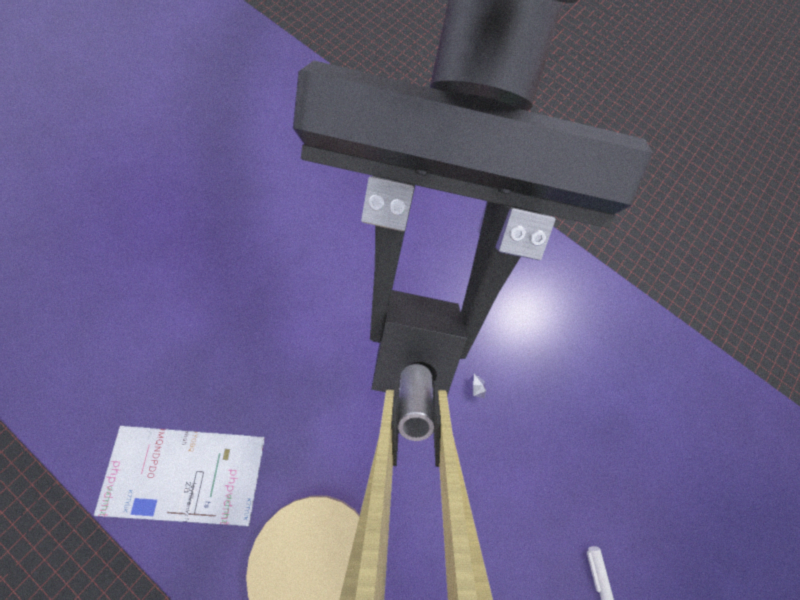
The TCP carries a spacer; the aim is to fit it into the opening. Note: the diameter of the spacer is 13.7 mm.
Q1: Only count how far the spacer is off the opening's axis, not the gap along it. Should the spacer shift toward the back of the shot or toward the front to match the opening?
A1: Toward the back

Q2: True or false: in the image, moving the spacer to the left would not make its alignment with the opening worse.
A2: False
